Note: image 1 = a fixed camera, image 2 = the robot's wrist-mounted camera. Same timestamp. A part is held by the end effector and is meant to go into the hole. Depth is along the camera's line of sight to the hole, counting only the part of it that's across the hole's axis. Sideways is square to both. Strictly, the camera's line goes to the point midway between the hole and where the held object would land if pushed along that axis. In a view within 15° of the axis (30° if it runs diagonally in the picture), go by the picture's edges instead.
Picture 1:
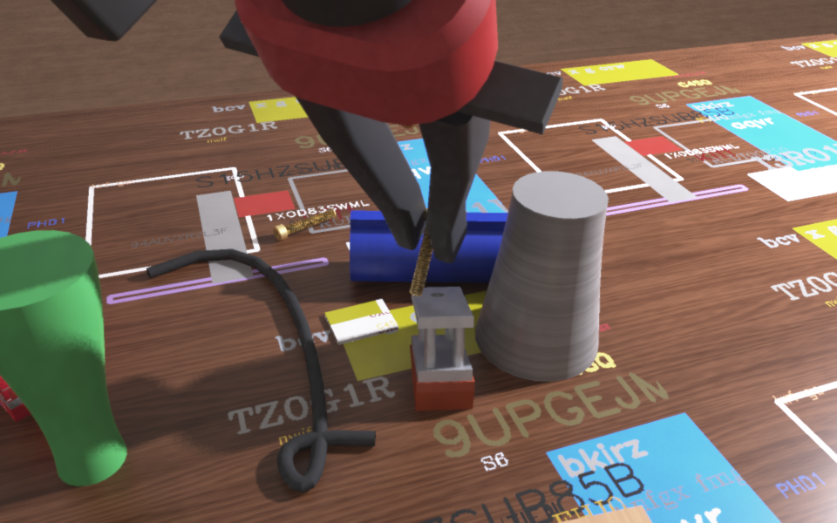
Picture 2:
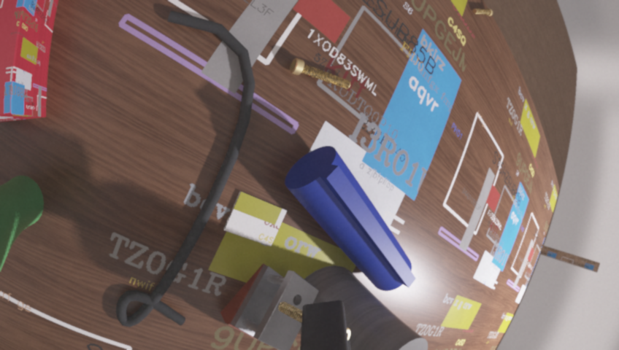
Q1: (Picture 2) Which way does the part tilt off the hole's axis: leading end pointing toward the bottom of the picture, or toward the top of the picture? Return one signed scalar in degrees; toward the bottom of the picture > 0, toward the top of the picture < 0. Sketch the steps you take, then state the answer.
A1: Leading end at (282, 306)
10 mm back along its center line: (295, 313)
If it were straight, that would be at (294, 310)
The difference has a component of 2.7 px toward the bottom of the picture
At about 1.94 px/mm, that's 2.7 / 1.94 = 1.4 mm
Its rear end leans asin(1.4 / 10) = 8° that way, so its leading end points toward the top of the picture
So: -8
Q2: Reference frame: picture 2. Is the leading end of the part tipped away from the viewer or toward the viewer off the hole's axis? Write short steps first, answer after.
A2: Leading end at (282, 306)
10 mm back along its center line: (295, 313)
If it were straight, that would be at (294, 310)
The difference has a component of 2.7 px away from the viewer
At about 1.46 px/mm, that's 2.7 / 1.46 = 1.8 mm
Its rear end leans asin(1.8 / 10) = 10° that way, so its leading end points toward the viewer
So: Toward
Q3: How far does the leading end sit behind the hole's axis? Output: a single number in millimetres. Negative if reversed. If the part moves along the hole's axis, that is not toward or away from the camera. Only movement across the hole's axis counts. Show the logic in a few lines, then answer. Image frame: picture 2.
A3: Picture 2: leading end at (282, 306), hole at (297, 300)
Picture 1: leading end at (415, 293), hole at (437, 294)
Let g be the gap along the axis, d the offset away from picture 2's camera, and s the offset downward in picture 2
s ≈ 5.9 mm
In picture 2 it looks -6.7 mm out along the axis: 0.68 g + 0.73 d - 0.02 s = -6.7
In picture 1 it looks -9.9 mm across the axis (right is positive): 0.95 d + 0.31 s = -9.9
Solving: g = 3.6 mm, d = -12.3 mm
So: -12.3
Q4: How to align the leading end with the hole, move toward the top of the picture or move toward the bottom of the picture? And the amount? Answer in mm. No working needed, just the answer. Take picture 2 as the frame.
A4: Up, 5.9 mm
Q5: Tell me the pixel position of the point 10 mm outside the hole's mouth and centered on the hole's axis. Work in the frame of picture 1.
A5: (437, 274)
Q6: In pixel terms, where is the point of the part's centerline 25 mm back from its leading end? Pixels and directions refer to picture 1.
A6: (428, 242)
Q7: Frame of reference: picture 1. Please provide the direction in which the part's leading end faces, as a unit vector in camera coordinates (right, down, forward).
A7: [-0.22, 0.92, 0.33]
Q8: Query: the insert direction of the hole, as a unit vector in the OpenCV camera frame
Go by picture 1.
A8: [0.00, 0.97, 0.26]
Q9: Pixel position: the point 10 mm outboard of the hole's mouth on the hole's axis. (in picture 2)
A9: (309, 303)
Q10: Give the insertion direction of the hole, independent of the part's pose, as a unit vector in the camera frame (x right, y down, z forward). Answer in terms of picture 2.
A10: [-0.69, 0.10, 0.71]
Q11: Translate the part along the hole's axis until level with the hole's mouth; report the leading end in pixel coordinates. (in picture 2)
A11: (278, 304)
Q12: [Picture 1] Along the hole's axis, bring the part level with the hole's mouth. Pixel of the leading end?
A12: (415, 300)
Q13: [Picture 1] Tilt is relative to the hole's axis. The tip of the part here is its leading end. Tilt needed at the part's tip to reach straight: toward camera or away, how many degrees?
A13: Toward, 5°
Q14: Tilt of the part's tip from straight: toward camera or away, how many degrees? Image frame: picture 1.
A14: Away, 5°
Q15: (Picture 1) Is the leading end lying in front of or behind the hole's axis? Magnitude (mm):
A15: In front, 9.2 mm
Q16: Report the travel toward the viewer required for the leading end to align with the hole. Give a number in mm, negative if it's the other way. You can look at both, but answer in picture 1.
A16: -9.2
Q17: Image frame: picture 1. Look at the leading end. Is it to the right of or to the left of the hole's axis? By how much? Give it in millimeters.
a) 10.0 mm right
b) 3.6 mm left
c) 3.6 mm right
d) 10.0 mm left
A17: d
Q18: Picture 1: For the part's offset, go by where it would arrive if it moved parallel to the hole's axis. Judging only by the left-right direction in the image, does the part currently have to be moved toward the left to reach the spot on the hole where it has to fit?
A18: No
